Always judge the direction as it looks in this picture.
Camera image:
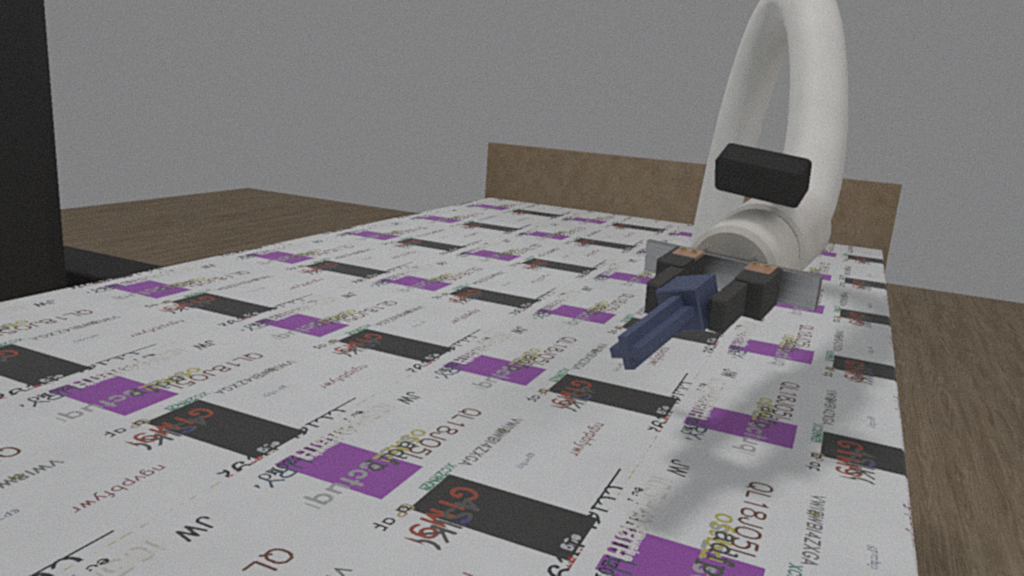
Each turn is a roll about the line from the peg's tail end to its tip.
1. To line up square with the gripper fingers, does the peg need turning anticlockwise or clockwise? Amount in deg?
clockwise, 17°
